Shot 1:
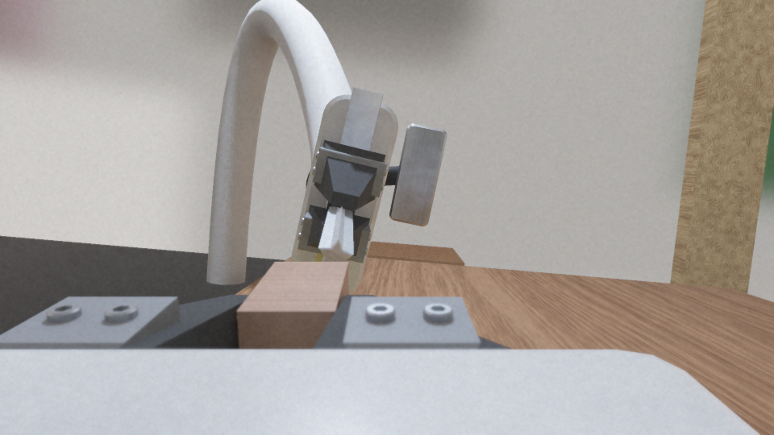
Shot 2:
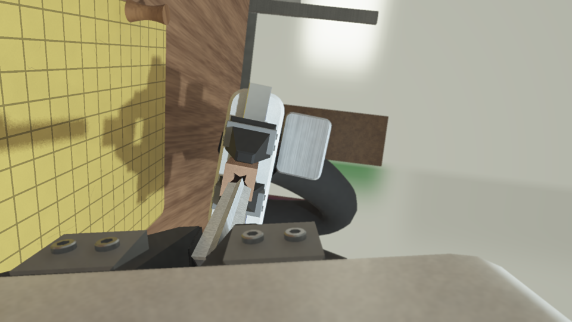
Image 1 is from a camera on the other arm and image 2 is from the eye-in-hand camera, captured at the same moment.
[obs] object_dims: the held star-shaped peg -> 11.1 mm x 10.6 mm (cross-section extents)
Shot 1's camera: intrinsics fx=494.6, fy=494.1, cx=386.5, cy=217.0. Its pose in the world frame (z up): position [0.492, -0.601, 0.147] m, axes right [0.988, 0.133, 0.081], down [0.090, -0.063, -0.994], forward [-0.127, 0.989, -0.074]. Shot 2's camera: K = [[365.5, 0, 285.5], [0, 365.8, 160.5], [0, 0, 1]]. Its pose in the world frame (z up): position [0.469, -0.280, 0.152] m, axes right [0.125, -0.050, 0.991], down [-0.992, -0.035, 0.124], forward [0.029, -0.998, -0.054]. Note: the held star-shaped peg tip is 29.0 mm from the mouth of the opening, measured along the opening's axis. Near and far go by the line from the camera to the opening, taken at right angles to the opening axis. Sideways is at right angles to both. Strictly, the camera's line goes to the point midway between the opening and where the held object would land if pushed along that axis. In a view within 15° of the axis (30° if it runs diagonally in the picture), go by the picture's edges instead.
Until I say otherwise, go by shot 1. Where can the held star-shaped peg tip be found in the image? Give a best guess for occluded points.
(334, 257)
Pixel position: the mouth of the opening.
(312, 295)
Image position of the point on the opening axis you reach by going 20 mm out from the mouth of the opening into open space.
(322, 271)
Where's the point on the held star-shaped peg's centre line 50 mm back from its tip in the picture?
(338, 225)
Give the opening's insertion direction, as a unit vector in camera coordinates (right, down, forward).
[0.00, 0.20, -0.98]
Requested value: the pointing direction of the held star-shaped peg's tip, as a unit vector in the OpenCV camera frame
[0.07, 0.19, -0.98]
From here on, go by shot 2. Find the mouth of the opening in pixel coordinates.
(238, 182)
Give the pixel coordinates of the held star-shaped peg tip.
(239, 188)
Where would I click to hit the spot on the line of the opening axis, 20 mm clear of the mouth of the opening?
(235, 189)
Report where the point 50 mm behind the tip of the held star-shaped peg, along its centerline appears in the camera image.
(224, 227)
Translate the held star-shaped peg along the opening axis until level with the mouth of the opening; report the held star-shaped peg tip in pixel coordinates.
(242, 178)
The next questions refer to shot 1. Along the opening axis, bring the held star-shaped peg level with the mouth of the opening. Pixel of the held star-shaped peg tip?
(323, 288)
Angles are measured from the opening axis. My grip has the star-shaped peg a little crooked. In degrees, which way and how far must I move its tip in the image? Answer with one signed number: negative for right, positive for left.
4°
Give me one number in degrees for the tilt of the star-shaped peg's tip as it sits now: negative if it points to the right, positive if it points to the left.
-4°
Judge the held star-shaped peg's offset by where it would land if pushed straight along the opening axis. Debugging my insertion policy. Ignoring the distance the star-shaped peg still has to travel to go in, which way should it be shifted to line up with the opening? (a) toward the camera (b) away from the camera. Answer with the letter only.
b
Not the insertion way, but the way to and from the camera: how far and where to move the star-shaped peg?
2.7 mm farther from the camera
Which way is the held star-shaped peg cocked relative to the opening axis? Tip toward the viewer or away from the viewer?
Toward
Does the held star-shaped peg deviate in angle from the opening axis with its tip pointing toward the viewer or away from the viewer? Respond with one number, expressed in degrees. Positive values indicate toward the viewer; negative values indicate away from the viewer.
2
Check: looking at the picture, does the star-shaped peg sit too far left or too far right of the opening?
Too far right
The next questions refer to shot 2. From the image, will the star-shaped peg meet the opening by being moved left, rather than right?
Yes
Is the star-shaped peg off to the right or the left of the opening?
It's off to the right.
